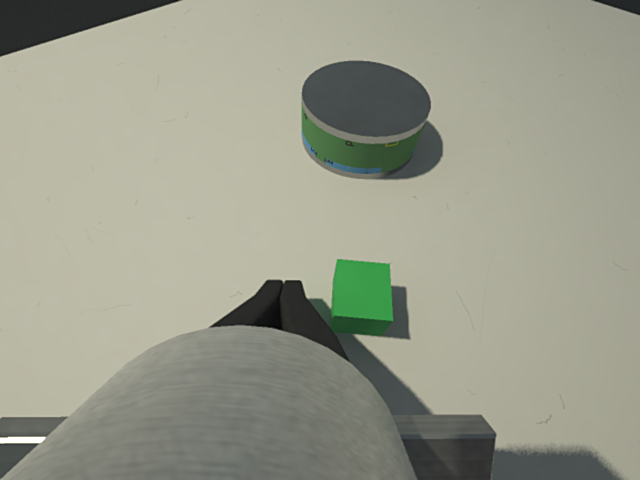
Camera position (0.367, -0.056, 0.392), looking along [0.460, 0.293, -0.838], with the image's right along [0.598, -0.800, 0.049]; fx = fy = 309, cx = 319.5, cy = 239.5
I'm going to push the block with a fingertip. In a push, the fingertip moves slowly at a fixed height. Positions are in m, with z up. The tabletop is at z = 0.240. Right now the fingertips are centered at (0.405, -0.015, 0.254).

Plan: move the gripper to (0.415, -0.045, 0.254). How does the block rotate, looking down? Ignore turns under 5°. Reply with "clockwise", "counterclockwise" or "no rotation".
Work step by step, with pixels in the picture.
The push goes from (283, 298) to (347, 320).
In the picture, it goes mostly right.
The center of mass is at (359, 298).
The push's line passes below the center of mass.
Pushing right, below the center of mass, turns it counterclockwise.
Answer: counterclockwise

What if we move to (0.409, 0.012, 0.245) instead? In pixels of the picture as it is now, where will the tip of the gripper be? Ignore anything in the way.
(250, 270)

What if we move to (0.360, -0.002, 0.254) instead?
(190, 361)
